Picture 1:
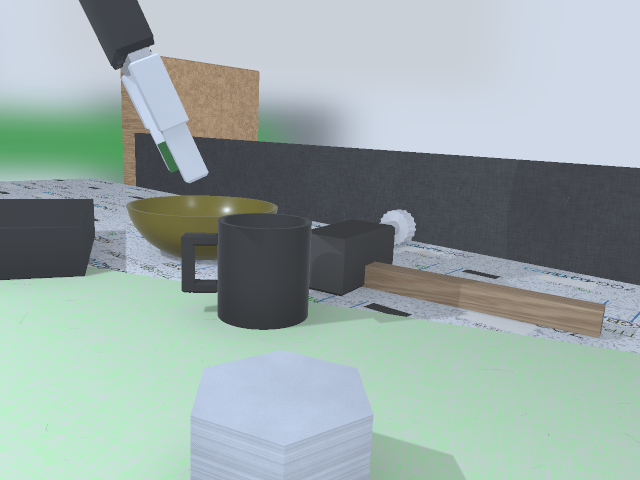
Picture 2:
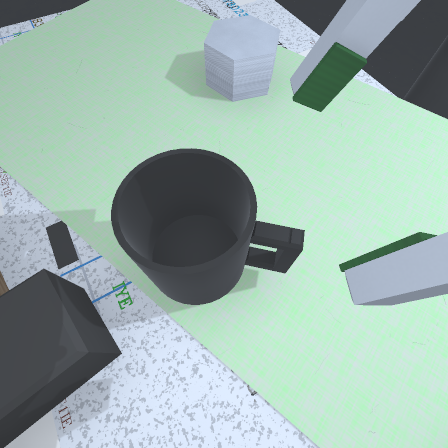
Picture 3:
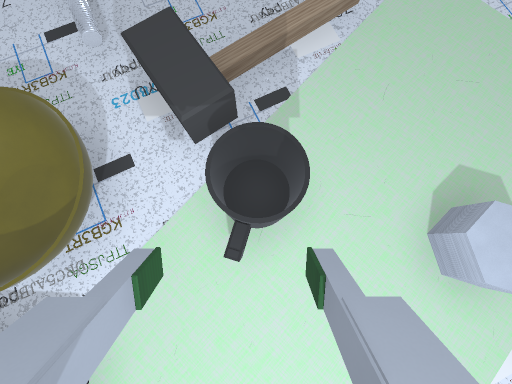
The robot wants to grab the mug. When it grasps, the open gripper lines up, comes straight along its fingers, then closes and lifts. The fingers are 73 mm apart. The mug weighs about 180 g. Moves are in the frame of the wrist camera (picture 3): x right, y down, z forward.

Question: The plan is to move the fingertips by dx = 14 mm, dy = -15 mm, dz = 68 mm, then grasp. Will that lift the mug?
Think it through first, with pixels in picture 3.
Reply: Open fingertips: (213, 217) and (305, 217)
Their height above the table: 50 mm
Way in: clear.
The fingers overlap it by 28 mm from their tips.
Width at the pads: 53 mm
Once gripped, the pads press on it head-on.
Weight: about 180 g
Center of mass: (254, 191)
The pads can hold that.
Answer: Yes

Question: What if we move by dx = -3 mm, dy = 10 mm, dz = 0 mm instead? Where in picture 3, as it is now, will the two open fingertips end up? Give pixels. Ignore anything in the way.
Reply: (155, 280) and (299, 280)

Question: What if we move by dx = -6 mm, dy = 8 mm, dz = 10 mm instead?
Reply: (158, 269) and (290, 269)

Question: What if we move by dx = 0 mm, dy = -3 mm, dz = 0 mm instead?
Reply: (162, 256) and (306, 256)

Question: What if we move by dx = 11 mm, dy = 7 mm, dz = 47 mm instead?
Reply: (203, 252) and (307, 252)

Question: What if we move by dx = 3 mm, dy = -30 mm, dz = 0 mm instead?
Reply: (168, 201) and (311, 201)

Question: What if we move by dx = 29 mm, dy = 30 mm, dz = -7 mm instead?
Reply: (217, 327) and (368, 326)

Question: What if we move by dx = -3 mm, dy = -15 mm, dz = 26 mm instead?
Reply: (174, 224) and (292, 224)

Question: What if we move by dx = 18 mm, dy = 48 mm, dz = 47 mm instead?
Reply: (214, 309) and (317, 309)
